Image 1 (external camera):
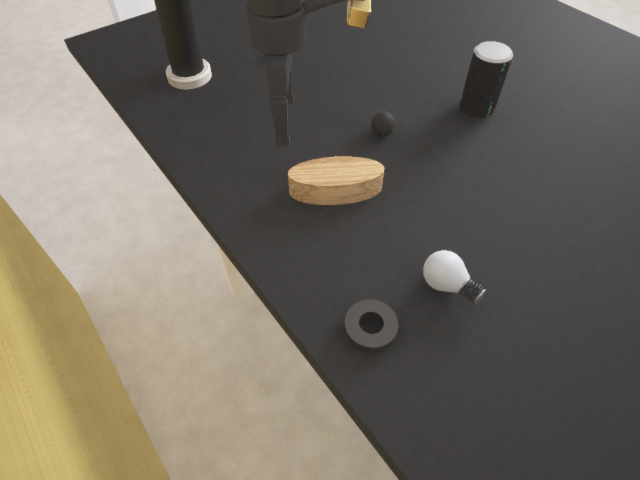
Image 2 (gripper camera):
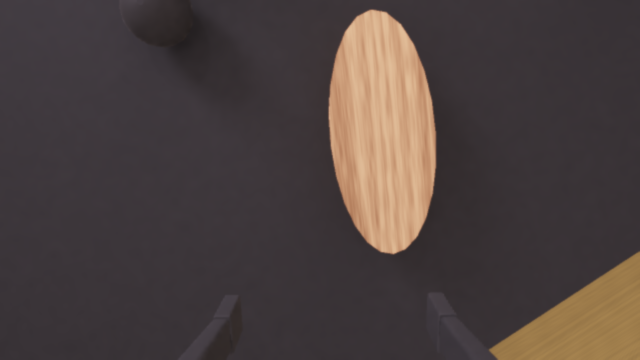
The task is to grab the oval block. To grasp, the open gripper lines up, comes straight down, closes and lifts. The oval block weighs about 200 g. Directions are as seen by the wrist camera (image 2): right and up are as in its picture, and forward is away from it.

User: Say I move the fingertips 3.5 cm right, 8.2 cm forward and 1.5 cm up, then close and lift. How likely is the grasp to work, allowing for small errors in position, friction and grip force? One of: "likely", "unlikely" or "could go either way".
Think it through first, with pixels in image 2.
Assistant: Open fingertips: (314, 249) and (440, 247)
Their height above the table: 2.5 cm
Way in: clear.
The fingers overlap it by 1.9 cm from their tips.
They meet a corner or a slope.
That's too steep for friction to hold.
Answer: unlikely
